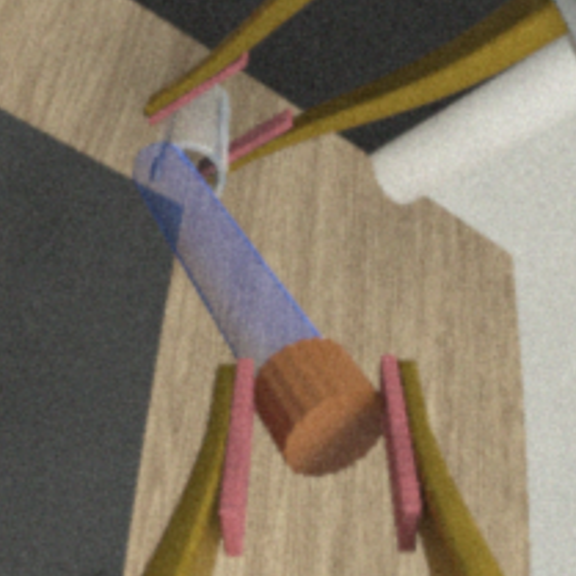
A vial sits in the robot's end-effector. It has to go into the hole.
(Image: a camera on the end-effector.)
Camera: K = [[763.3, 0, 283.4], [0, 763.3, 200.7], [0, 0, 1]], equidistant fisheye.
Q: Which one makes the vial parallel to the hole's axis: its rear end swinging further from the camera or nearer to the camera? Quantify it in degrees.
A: 6° further
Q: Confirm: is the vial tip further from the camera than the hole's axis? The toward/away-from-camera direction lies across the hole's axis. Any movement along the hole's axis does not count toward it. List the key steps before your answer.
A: Tip at x=158, y=166, hole at x=188, y=177
Gap along the axis ≈ 4.0 mm
Pushed straight in, it lands at x=160, y=159
Its miss has a component of 12.6 px nearer to the camera
Scale that way ≈ 3.29 px/mm
Offset = 12.6 / 3.29 = 3.8 mm
So: no
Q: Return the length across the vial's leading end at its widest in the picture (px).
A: 51
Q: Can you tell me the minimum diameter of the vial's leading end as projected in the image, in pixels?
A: 44
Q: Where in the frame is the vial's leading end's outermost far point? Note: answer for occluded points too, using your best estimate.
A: x=155, y=189
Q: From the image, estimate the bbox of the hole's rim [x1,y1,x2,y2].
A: [156, 149, 219, 204]
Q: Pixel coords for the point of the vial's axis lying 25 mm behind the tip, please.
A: x=186, y=210
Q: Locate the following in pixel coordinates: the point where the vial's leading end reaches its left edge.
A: x=134, y=165
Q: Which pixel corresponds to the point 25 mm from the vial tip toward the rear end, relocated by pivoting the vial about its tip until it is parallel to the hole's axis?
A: x=147, y=216
